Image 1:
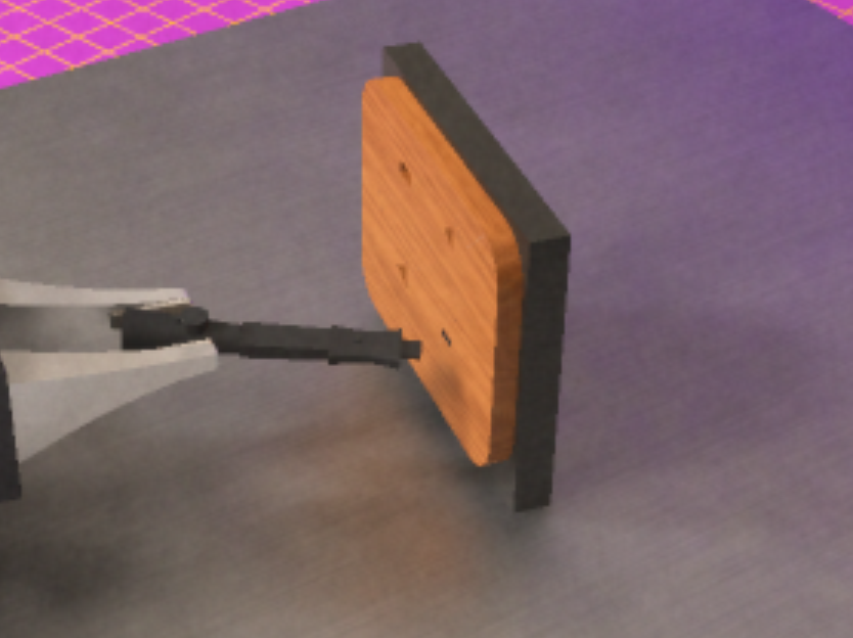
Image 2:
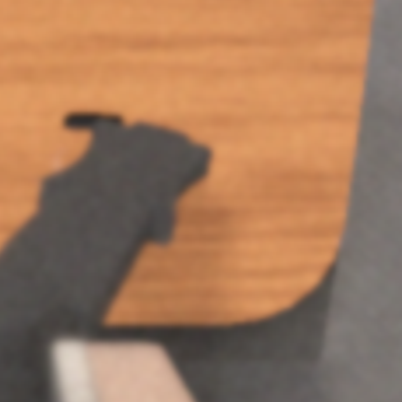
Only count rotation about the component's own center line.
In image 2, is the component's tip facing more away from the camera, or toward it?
away
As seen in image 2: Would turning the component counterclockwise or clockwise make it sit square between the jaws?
counterclockwise
